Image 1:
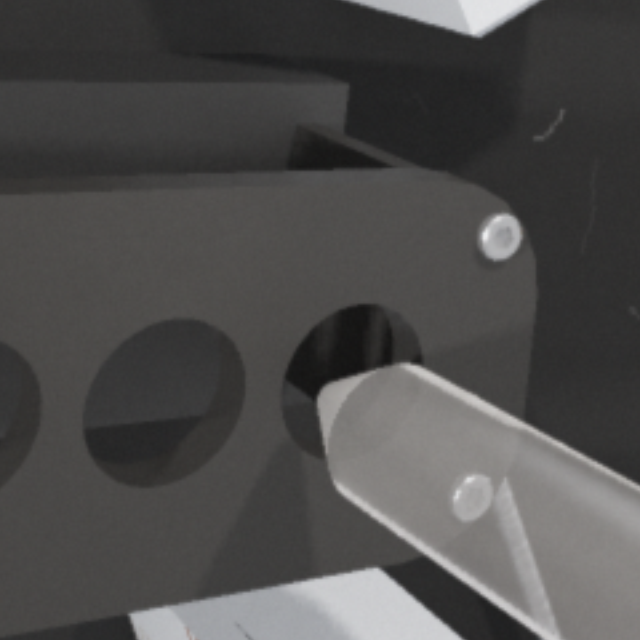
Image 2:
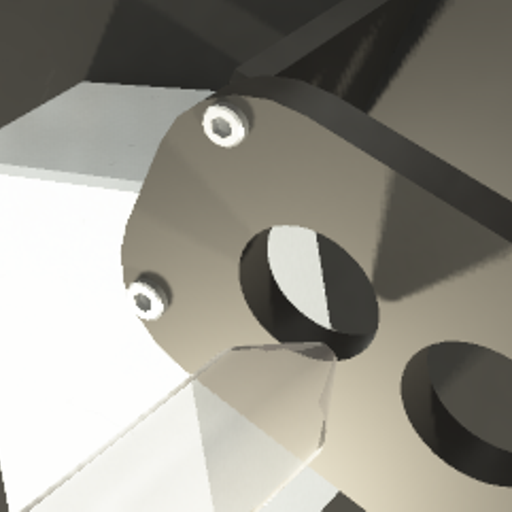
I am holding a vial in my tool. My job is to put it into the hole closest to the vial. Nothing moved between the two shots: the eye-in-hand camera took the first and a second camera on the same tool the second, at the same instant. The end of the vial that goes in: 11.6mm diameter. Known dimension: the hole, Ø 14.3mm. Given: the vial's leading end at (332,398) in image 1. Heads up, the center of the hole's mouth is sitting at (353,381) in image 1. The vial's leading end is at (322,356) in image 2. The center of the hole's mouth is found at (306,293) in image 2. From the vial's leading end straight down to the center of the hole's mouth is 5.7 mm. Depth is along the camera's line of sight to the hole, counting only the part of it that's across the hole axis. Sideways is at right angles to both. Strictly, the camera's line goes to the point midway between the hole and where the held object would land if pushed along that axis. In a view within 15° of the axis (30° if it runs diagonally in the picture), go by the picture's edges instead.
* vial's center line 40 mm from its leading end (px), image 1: (598,564)
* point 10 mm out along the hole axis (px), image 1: (404,416)
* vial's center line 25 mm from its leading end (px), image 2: (172,484)
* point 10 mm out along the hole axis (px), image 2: (256,337)
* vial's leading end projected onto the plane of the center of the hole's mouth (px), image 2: (349,330)
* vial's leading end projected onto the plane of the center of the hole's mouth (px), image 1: (305,379)

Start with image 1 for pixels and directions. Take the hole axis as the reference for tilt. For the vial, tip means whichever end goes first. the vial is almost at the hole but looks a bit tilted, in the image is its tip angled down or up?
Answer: its tip is angled down.

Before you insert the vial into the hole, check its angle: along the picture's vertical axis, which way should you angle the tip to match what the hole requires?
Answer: Up

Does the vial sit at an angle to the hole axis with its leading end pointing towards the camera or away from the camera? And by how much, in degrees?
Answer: towards, 1°

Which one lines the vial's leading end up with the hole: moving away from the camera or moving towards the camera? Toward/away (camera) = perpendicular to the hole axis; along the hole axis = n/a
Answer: away

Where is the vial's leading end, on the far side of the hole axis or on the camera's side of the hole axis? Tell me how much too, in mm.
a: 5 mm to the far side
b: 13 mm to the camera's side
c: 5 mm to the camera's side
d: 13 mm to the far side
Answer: c
